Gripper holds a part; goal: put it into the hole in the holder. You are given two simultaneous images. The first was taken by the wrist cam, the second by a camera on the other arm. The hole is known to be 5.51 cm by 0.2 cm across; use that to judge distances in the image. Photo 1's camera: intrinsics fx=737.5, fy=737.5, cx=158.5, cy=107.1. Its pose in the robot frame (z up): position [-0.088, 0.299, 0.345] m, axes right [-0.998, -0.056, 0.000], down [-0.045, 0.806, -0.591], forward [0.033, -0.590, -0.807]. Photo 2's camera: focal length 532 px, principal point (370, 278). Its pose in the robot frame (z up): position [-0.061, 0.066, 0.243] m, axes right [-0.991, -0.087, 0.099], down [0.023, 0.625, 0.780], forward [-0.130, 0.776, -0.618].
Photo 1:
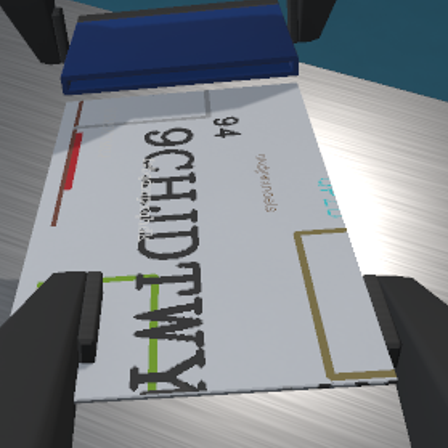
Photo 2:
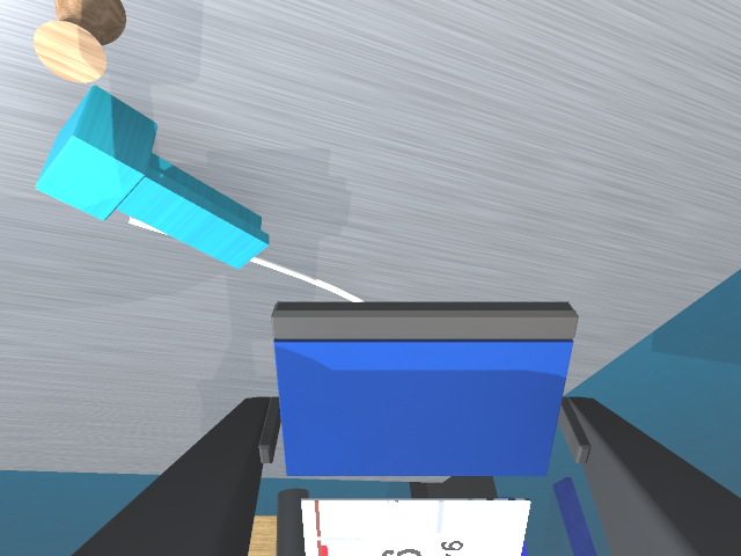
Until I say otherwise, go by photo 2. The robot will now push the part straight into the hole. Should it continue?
Yes. It's lined up and straight, so guide it straight in.
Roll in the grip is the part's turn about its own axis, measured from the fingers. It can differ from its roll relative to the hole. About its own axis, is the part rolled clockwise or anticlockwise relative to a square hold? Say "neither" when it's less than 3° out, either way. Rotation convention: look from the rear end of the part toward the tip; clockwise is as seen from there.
anticlockwise
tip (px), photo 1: (180, 93)
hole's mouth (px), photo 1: (179, 76)
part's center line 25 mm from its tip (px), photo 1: (182, 150)
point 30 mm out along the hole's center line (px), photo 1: (180, 139)
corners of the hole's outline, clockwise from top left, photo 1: (69, 82), (289, 62), (290, 70), (70, 89)
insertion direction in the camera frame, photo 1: [0.01, -0.48, 0.88]
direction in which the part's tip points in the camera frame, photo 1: [0.01, -0.48, 0.88]
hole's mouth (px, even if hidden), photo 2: (415, 466)
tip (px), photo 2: (415, 499)
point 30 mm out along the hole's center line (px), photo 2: (411, 554)
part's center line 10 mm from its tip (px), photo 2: (414, 528)
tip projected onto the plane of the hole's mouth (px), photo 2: (417, 467)
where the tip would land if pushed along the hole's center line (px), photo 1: (180, 74)
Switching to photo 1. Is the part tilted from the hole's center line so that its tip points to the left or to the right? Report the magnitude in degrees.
0°
